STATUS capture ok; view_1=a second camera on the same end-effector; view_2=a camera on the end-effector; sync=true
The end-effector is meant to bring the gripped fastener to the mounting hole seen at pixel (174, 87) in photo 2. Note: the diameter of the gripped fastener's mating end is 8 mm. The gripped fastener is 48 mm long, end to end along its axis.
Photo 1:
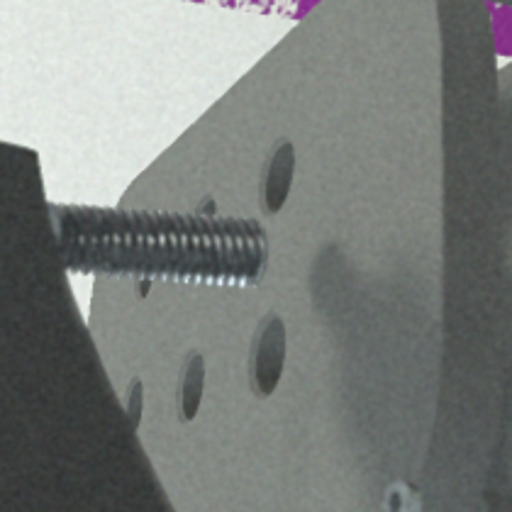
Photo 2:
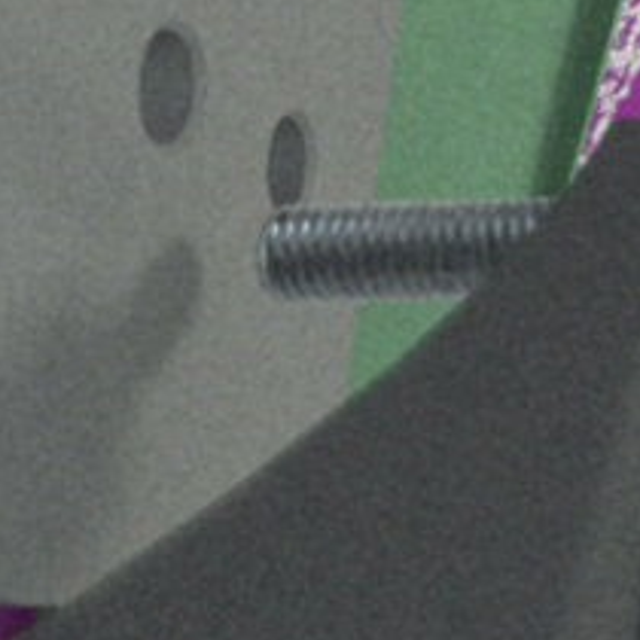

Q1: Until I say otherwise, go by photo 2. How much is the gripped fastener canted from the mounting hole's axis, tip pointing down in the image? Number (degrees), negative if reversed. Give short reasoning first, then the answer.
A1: Tip at (283,253)
10 mm back along its center line: (399,251)
If it were straight, that would be at (406,253)
The difference has a component of 2.8 px up in the image
At about 12.79 px/mm, that's 2.8 / 12.79 = 0.2 mm
Its back end leans asin(0.2 / 10) = 1° that way, so its tip points down in the image
Answer: 1
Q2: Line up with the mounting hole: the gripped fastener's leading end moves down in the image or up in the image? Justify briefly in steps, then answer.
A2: Tip at (283,253), mounting hole at (174,87)
Gap along the axis ≈ 7.1 mm
Pushed straight in, it lands at (196,253)
Its miss has a component of 167.3 px down in the image
Scale that way ≈ 12.74 px/mm
Offset = 167.3 / 12.74 = 13.1 mm
Answer: up
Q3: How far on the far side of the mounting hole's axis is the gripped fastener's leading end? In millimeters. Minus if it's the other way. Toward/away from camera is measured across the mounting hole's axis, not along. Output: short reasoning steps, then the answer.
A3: Photo 2: tip at (283,253), mounting hole at (174,87)
Photo 1: tip at (253,252), mounting hole at (266,355)
Let g be the gap along the axis, d the offset away from photo 2's camera, and s the offset downward in photo 2
s ≈ 13.1 mm
In photo 2 it looks 8.2 mm out along the axis: 0.89 g + 0.46 d - 0.03 s = 8.2
In photo 1 it looks -10.8 mm across the axis (down is positive): -0.87 d - 0.5 s = -10.8
Solving: g = 7.1 mm, d = 4.9 mm
Answer: 4.9
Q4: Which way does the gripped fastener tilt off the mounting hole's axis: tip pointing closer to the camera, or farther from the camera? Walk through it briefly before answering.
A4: If it were straight, the gripped fastener would be seen about 66° from end-on
It's seen about 58° from end-on
Its back end leans 66 - 58 = 8° closer to the camera, so its tip points farther from the camera
Answer: farther
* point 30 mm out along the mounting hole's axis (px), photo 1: (22,305)
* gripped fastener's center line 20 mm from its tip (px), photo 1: (82,239)
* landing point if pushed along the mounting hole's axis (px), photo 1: (312,265)
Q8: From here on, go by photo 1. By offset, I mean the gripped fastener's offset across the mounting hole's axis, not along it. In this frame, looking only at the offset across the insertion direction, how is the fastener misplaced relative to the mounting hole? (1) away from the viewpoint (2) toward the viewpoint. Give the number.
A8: 2
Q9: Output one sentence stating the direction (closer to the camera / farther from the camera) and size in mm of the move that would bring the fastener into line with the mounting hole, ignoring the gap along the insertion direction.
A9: Move it 8.5 mm farther from the camera.
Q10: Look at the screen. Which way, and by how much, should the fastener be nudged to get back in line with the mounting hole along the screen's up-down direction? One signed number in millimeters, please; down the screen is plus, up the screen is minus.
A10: +11.2 mm
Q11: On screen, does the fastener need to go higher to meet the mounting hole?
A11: No
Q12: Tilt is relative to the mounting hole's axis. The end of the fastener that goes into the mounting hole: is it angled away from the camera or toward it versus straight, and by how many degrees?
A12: Away from the camera, 3°
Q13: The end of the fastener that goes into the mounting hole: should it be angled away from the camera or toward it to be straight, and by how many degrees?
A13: Toward the camera, 3°
